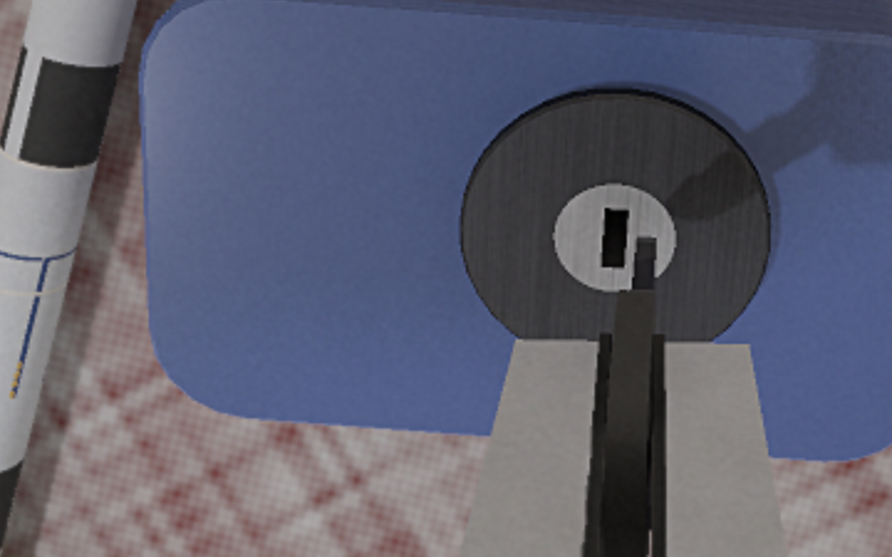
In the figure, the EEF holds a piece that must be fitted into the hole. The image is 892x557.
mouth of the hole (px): (614, 238)
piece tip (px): (646, 245)
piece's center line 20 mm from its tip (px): (637, 368)
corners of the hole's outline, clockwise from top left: (604, 207), (629, 209), (624, 268), (600, 266)
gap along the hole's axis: 0.0040 m
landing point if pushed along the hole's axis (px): (647, 224)

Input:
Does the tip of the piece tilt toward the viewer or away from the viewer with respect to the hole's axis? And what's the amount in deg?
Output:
1° away

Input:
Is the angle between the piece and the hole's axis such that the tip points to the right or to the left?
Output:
right

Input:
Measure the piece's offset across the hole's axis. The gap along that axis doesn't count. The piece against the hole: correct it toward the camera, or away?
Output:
away
